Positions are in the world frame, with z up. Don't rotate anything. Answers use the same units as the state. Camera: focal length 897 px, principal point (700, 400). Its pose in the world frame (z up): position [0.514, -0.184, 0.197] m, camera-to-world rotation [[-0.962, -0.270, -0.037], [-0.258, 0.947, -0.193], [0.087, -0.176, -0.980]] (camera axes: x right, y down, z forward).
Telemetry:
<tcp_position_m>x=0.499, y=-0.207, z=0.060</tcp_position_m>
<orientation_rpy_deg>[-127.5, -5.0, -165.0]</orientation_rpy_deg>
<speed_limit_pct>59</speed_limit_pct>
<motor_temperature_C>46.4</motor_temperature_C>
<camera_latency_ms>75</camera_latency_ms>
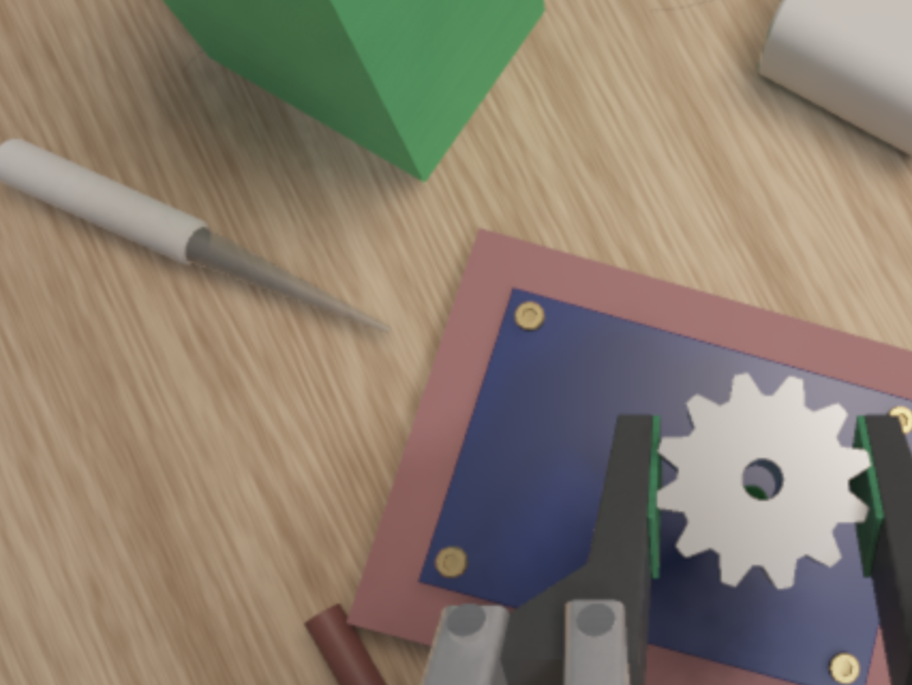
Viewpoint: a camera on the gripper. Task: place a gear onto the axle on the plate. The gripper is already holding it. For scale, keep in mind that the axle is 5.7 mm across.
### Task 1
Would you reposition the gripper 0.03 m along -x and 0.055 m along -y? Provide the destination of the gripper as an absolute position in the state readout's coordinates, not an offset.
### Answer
x=0.469, y=-0.262, z=0.060
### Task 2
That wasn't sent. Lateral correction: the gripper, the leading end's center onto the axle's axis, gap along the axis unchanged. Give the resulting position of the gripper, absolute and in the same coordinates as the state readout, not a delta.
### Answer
x=0.498, y=-0.205, z=0.060
